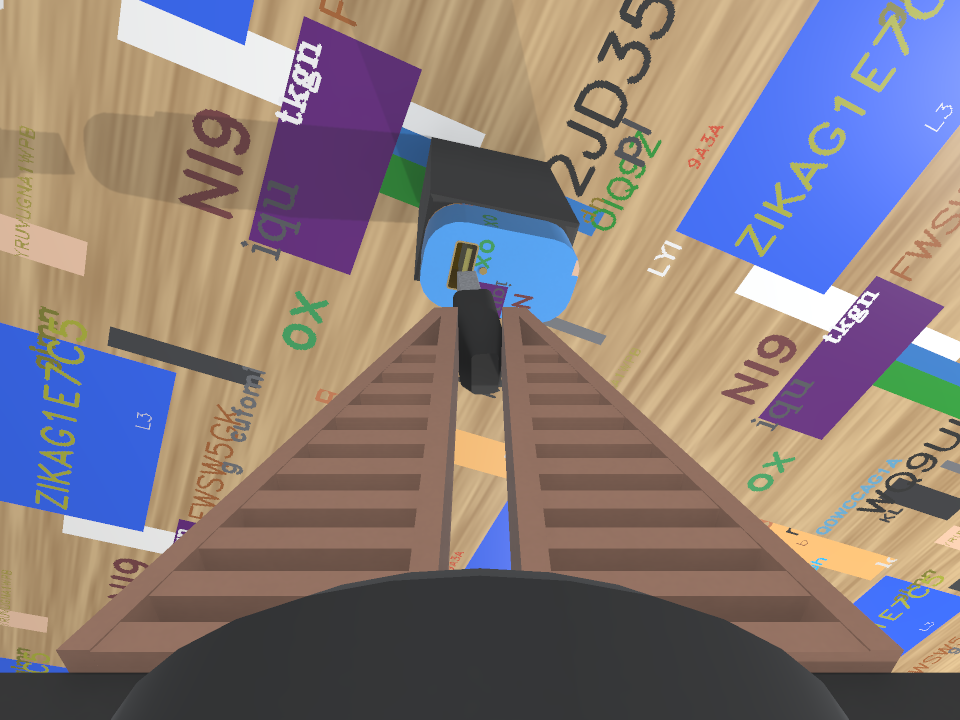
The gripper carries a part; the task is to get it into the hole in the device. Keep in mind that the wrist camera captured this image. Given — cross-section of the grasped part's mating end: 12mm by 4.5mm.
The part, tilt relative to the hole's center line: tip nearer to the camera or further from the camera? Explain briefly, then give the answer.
If it were straight, the part would be seen about 27° from end-on
It's seen about 29° from end-on
Its back end leans 29 - 27 = 2° further from the camera, so its tip points nearer to the camera
Answer: nearer

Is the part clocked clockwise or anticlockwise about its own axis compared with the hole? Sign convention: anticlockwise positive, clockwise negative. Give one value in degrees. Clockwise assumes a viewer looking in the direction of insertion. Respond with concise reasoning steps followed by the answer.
Across its tip, its midline runs from (457, 294) to (476, 292)
Matched to the hole, that would run from (457, 292) to (475, 294)
So it's rolled about 13° anticlockwise
Answer: 13

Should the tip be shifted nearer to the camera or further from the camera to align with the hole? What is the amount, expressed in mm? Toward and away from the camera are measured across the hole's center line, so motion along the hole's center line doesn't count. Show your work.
Tip at (466, 293), hole at (462, 266)
Gap along the axis ≈ 12.0 mm
Pushed straight in, it lands at (464, 271)
Its miss has a component of 5.3 px further from the camera
Scale that way ≈ 3.63 px/mm
Offset = 5.3 / 3.63 = 1.5 mm
Answer: 1.5 mm nearer

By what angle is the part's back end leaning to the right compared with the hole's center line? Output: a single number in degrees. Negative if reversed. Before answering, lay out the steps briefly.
Tip at (466, 293)
30 mm back along its center line: (483, 366)
If it were straight, that would be at (472, 363)
The difference has a component of 10.0 px to the right
At about 5.07 px/mm, that's 10.0 / 5.07 = 2.0 mm
Its back end leans asin(2.0 / 30) = 4° that way, so its tip points to the left
Answer: 4

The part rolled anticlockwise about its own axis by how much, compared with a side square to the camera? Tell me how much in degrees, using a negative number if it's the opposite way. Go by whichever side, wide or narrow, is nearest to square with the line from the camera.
-11

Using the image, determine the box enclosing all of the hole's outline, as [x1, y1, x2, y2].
[447, 241, 477, 290]
